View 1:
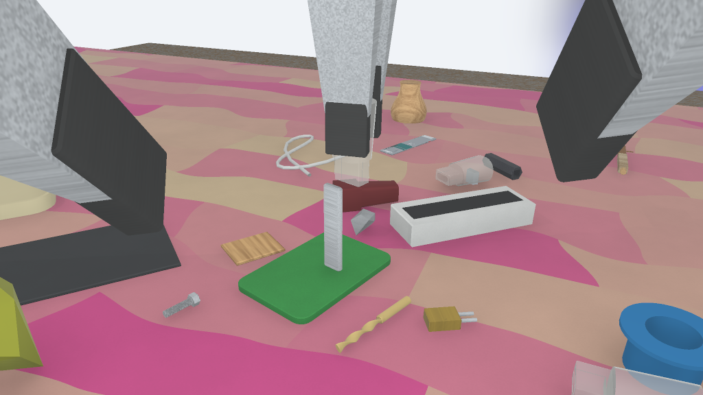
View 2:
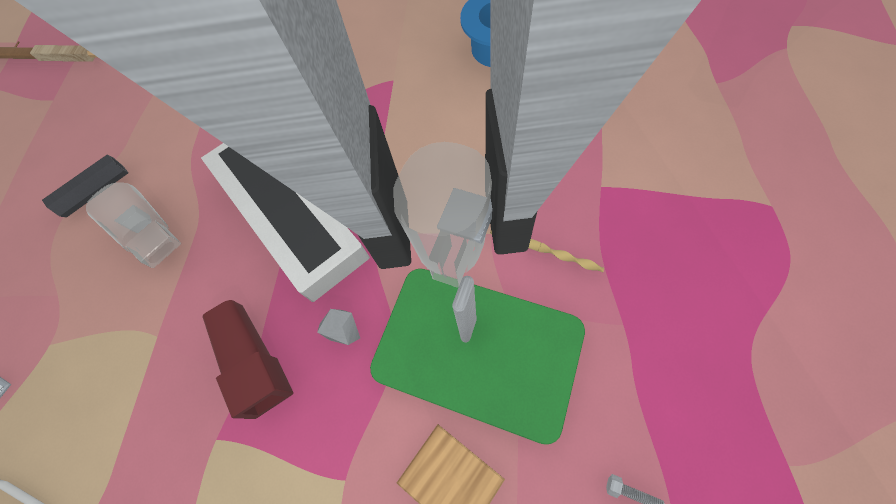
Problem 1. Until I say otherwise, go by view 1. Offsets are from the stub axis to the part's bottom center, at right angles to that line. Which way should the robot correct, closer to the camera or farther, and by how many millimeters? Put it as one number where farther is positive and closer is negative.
+1.2 mm
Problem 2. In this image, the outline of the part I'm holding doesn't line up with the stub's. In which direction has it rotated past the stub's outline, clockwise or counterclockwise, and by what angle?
Clockwise, 2°.
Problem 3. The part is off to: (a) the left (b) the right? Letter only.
b
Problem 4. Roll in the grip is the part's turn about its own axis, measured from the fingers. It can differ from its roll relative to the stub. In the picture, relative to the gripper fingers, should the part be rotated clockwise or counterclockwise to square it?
It should be rotated counterclockwise.
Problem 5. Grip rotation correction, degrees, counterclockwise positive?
+27°
